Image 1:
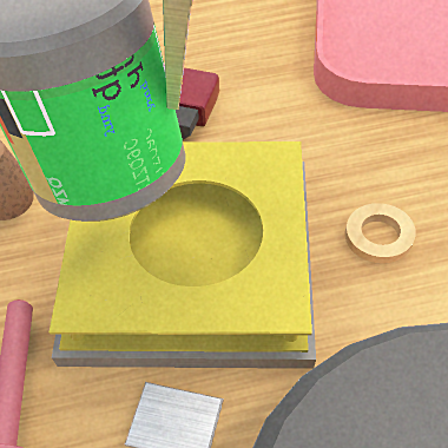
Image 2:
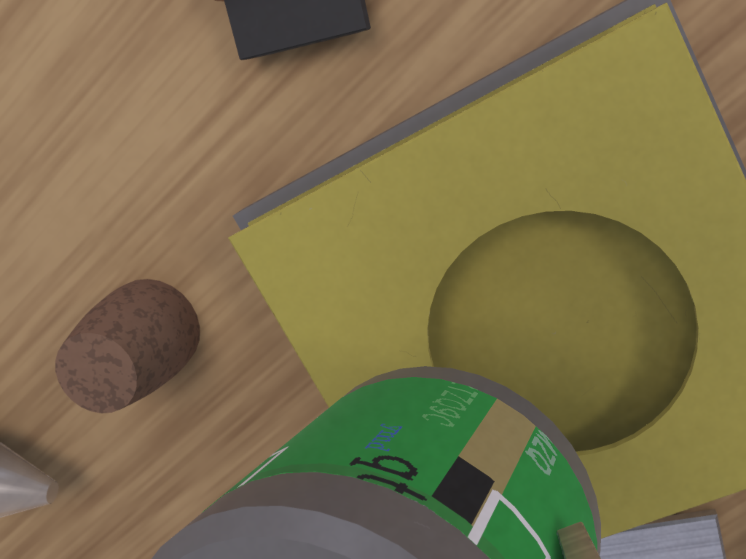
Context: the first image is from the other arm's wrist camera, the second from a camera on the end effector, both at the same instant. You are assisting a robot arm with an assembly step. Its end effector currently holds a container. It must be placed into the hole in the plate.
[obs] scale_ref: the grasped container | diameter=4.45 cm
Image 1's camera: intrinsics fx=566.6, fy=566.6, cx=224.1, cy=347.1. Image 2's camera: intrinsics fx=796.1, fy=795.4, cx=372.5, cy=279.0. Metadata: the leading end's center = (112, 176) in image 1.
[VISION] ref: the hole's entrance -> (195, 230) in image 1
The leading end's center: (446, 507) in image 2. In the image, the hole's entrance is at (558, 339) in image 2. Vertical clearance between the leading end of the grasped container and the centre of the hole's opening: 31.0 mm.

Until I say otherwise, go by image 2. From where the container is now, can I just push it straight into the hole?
Not yet. Tilt the container's rear end 12° right and 6° away from the camera, pivoting on its leading end. Move the container 17.0 mm right and 14.8 mm towards the camera. Then slide it straight in.
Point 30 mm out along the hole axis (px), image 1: (188, 164)
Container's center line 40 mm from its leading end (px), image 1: (59, 32)
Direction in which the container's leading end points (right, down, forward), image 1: [0.16, 0.61, 0.77]
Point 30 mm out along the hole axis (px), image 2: (569, 420)
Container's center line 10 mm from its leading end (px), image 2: (425, 541)
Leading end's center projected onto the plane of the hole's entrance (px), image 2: (460, 411)
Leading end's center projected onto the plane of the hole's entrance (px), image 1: (130, 242)
